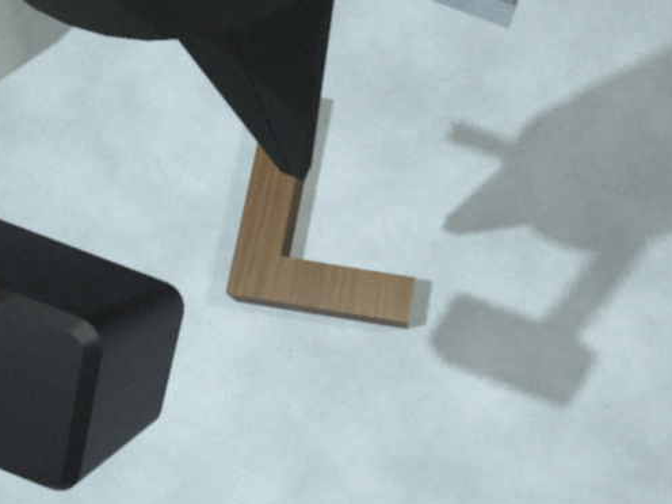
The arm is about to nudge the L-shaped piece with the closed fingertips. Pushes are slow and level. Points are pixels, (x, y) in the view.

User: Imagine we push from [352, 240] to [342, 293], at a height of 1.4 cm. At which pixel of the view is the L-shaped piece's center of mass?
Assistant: [300, 231]

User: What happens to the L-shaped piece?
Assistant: It slides, and turns clockwise by about 10° (seen from above).
